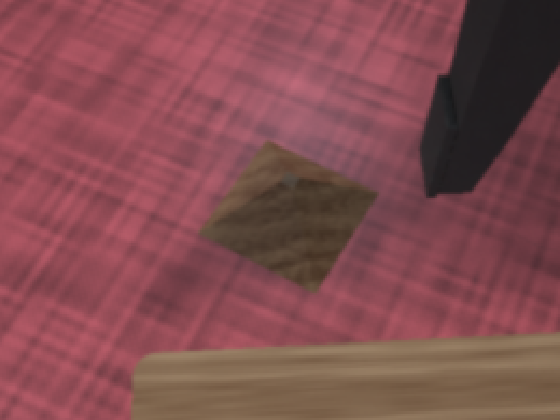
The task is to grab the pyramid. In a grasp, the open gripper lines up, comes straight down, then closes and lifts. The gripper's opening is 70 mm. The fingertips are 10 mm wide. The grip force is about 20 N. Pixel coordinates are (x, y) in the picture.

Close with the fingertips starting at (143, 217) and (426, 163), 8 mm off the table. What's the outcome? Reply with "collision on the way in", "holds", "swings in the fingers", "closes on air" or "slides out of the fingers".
slides out of the fingers
